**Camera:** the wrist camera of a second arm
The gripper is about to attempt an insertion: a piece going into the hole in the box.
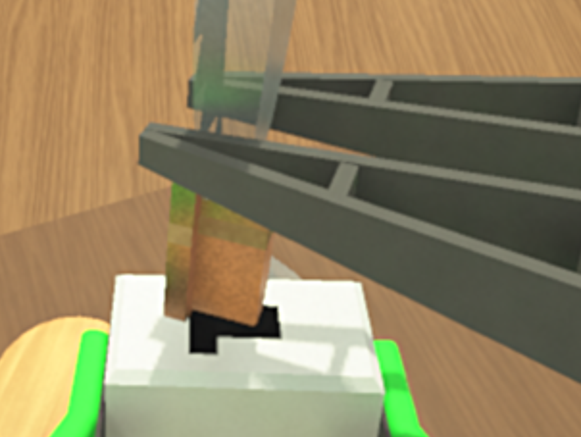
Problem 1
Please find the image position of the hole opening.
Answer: (234, 320)
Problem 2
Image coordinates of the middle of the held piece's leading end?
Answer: (217, 301)
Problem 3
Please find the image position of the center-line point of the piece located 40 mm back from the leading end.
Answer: (245, 38)
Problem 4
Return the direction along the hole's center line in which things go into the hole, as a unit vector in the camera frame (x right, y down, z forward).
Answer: [-0.01, 0.88, 0.47]
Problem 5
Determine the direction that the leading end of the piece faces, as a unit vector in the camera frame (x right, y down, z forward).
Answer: [-0.06, 0.91, 0.42]
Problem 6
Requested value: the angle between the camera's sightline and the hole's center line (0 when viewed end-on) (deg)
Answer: 46 degrees
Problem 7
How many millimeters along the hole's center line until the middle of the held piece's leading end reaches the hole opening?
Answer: 6.2 mm
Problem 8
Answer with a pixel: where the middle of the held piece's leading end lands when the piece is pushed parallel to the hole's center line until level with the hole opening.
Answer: (216, 334)
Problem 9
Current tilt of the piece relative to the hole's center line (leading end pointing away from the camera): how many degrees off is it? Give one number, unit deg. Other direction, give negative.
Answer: -4
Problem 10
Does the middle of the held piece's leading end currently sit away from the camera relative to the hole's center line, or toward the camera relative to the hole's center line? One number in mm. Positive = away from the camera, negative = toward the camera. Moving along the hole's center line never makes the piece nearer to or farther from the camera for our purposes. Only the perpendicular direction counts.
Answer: -2.9
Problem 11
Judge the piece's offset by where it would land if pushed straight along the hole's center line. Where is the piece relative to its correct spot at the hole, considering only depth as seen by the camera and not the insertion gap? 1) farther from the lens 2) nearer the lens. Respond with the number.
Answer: 2
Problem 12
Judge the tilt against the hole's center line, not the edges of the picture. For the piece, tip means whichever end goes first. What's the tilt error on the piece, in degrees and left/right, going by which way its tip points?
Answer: 2° left
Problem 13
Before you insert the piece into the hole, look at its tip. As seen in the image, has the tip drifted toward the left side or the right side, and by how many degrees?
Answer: The left side, 2 degrees
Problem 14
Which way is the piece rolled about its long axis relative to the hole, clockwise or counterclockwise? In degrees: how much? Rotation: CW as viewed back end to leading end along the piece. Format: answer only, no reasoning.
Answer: clockwise, 17 degrees
